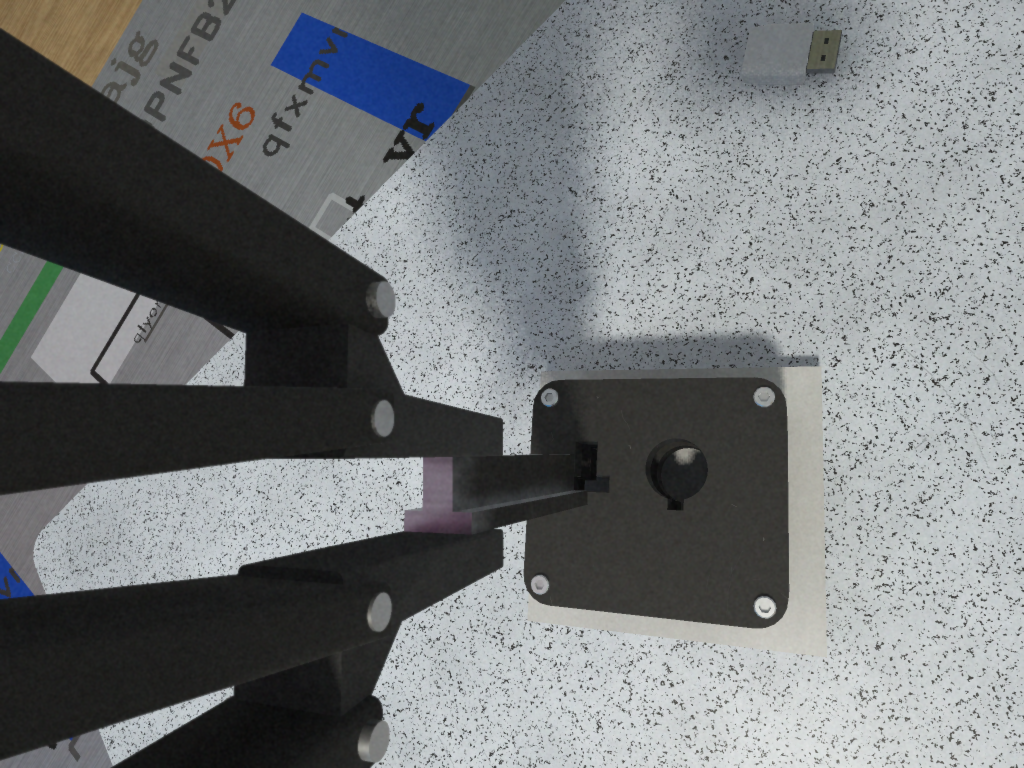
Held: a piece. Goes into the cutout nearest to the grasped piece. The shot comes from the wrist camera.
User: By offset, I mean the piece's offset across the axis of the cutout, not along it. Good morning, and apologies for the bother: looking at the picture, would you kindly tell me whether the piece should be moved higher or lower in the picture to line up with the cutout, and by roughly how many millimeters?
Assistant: Higher, by 5.0 mm
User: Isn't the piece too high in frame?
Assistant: No
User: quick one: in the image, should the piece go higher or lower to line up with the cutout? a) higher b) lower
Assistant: a
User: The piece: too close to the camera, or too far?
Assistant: Too far
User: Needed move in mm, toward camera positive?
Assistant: 2.1 mm
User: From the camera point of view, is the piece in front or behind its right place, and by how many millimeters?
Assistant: Behind, 2.1 mm
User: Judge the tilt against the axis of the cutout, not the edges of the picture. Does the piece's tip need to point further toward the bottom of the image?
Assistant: Yes
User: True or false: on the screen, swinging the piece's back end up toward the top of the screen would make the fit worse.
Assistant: False
